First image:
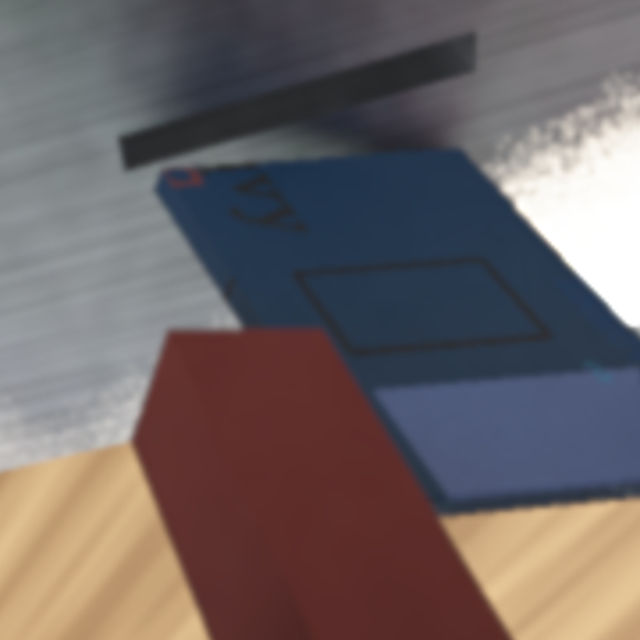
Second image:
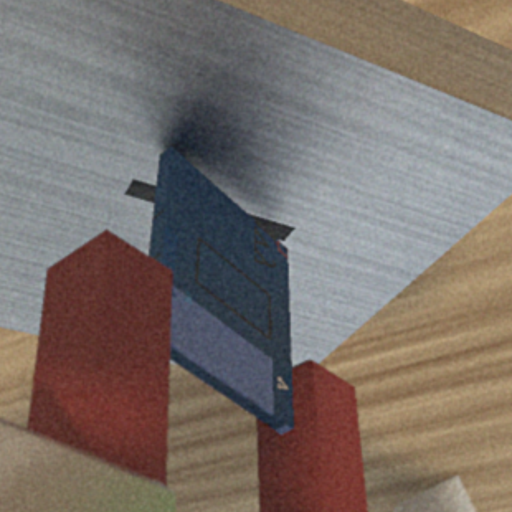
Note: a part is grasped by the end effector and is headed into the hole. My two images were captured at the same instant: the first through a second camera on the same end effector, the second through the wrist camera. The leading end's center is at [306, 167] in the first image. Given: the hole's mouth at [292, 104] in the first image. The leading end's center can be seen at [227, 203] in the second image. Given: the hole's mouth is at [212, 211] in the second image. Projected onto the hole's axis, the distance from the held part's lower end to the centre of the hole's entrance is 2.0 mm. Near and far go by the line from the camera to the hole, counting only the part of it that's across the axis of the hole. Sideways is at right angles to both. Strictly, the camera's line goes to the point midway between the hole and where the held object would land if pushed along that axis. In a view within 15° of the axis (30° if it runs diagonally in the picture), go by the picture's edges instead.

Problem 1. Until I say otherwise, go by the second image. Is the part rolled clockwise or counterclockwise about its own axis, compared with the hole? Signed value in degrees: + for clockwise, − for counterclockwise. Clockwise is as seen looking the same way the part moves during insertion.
22

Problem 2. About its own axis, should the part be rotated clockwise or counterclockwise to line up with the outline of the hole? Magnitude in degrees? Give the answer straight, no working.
Counterclockwise, 22°

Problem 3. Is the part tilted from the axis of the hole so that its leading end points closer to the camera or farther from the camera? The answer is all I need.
Farther

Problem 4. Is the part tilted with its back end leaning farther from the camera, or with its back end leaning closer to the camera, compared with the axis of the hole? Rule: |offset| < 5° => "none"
Closer

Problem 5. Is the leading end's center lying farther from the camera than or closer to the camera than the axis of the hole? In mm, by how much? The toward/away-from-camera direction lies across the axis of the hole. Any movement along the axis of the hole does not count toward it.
Closer, 4 mm

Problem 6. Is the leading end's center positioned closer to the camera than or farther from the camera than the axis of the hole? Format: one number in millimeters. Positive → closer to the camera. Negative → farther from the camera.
4

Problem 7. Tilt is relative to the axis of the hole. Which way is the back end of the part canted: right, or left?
It's canted left.

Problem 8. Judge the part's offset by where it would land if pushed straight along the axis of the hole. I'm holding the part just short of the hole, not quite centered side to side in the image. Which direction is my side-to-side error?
Rightward.

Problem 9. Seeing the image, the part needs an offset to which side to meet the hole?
The left

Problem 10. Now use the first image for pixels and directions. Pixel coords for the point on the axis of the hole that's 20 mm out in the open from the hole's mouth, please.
[403, 264]

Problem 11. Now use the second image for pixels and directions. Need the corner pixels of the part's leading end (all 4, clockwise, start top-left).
[159, 153], [171, 144], [288, 247], [276, 254]

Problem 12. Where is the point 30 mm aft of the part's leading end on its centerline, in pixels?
[222, 374]

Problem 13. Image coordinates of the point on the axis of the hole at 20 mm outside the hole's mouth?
[215, 330]

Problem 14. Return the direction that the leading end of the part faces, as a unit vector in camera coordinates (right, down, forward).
[0.01, -0.78, 0.63]

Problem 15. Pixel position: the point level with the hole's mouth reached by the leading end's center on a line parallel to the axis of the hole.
[226, 192]

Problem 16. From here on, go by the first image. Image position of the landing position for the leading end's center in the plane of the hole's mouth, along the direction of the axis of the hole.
[297, 153]
